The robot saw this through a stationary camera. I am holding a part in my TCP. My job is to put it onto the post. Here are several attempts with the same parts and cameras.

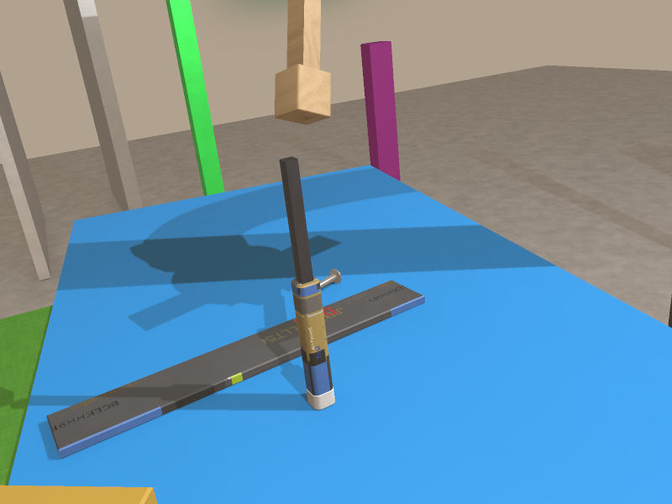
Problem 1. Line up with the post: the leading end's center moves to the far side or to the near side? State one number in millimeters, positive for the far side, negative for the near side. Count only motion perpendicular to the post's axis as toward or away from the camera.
2
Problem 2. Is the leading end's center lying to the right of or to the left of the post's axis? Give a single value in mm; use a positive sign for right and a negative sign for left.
7
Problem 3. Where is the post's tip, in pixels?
(288, 159)
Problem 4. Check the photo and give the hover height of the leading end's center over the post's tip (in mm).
14 mm

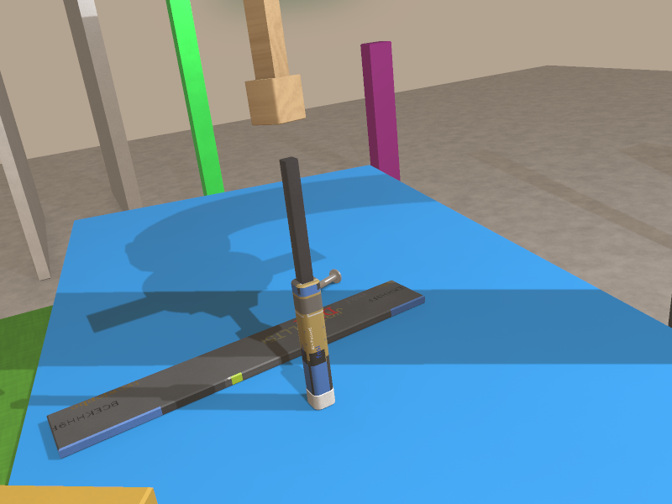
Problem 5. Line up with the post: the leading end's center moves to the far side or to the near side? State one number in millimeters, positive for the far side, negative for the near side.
-5
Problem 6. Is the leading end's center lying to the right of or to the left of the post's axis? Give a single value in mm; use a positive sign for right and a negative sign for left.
-1
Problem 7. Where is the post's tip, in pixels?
(288, 159)
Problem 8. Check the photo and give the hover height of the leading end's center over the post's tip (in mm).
12 mm

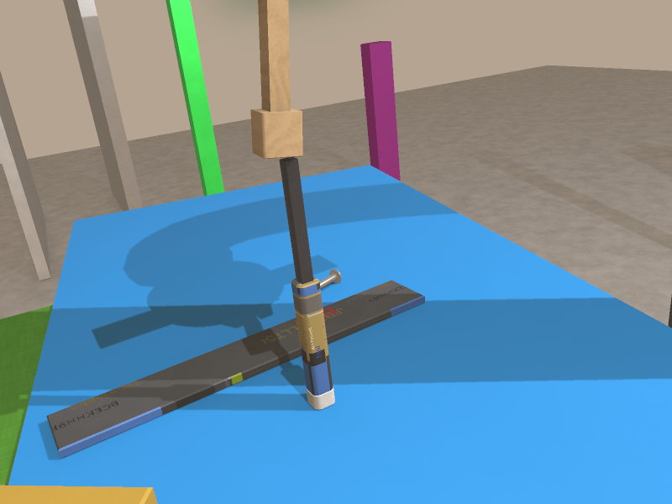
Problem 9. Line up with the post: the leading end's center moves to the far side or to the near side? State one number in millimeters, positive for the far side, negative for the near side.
2
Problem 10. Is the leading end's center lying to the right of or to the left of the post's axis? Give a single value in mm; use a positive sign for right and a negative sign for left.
-4
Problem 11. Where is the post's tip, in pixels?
(288, 159)
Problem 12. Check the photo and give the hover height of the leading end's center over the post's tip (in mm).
3 mm

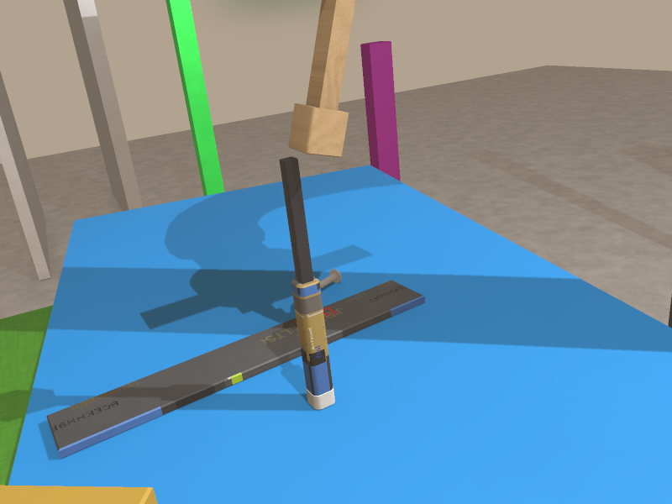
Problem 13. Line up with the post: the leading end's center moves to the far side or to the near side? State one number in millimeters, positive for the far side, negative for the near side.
4
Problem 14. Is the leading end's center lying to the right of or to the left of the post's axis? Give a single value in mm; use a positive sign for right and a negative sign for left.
9
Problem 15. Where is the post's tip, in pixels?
(288, 159)
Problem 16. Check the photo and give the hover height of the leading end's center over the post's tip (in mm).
2 mm

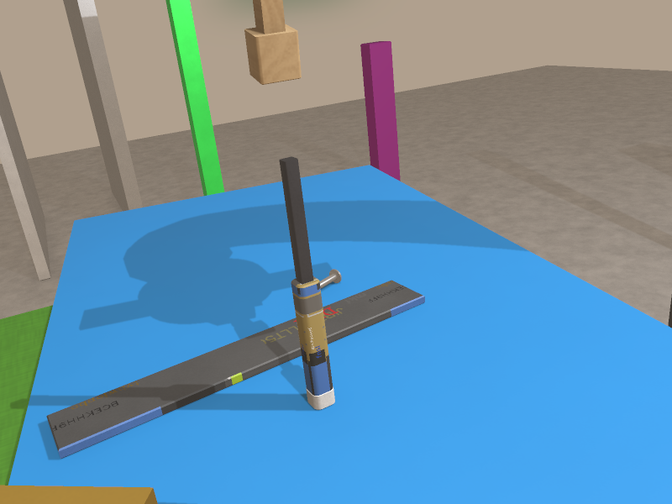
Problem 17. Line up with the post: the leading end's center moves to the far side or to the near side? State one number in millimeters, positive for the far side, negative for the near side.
-2
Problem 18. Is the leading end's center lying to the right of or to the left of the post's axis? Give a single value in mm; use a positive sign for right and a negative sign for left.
-1
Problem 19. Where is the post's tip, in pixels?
(288, 159)
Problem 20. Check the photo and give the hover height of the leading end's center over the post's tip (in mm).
28 mm

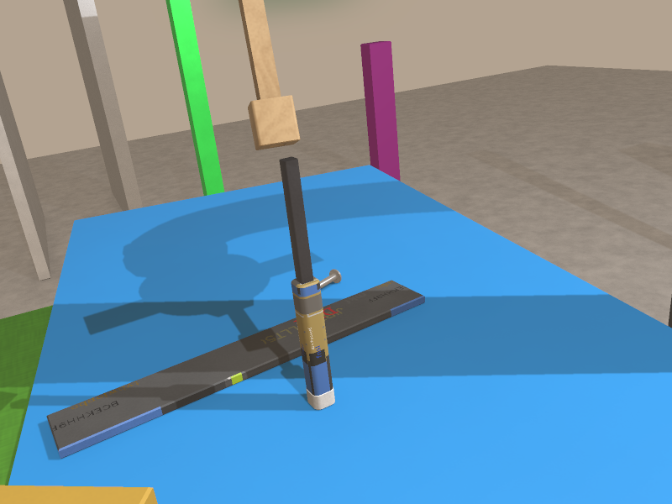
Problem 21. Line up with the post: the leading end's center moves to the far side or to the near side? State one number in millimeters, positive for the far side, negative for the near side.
1
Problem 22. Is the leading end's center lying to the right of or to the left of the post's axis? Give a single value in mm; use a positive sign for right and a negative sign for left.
-3
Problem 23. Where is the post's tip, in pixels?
(288, 159)
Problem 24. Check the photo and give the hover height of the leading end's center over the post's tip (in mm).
6 mm

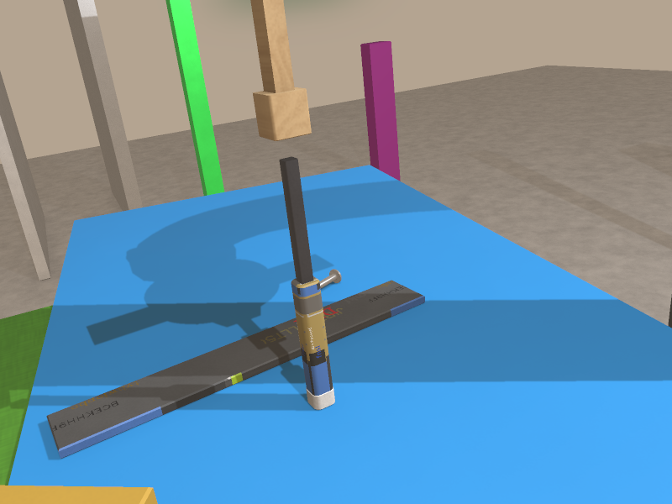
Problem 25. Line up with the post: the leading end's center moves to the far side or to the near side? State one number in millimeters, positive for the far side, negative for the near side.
0
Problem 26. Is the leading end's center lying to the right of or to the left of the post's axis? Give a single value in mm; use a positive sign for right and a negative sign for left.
0
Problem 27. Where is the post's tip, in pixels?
(288, 159)
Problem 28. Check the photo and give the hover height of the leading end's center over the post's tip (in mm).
8 mm
